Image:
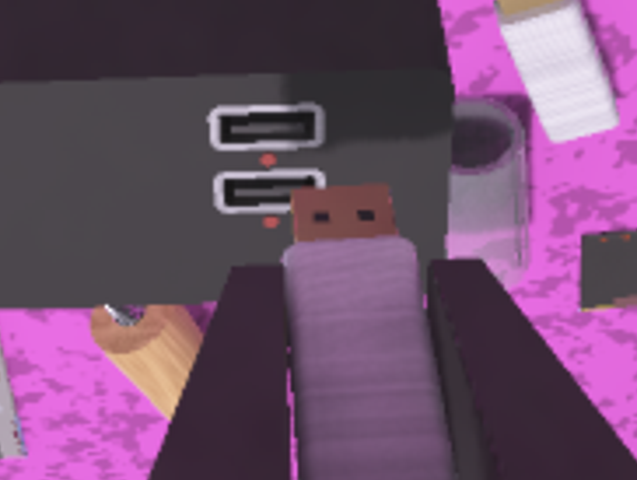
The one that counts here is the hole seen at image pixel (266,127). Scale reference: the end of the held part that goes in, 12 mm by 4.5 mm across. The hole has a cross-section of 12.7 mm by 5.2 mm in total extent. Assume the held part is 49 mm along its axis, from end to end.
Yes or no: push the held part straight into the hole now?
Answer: No. Move the held part 8.7 mm to the left. Then guide it straight in.
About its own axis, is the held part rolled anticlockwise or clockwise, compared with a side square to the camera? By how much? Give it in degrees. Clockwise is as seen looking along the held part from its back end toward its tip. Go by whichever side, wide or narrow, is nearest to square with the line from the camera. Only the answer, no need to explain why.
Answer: clockwise, 5 degrees
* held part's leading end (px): (339, 198)
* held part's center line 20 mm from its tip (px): (355, 318)
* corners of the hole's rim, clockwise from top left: (217, 113), (315, 110), (315, 140), (219, 143)
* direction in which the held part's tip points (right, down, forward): [-0.04, -0.56, 0.82]
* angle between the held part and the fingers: 19 degrees
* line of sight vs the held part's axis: 42 degrees
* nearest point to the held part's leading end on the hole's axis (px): (268, 203)
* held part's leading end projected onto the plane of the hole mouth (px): (333, 123)
